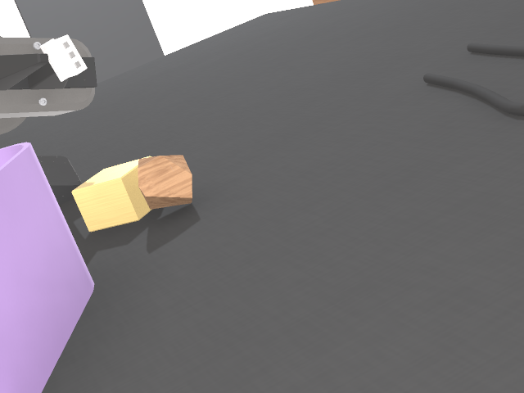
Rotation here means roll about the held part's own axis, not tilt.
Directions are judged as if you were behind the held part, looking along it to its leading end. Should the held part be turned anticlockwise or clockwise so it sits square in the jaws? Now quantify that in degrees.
anticlockwise, 28°

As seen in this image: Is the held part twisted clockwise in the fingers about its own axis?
no
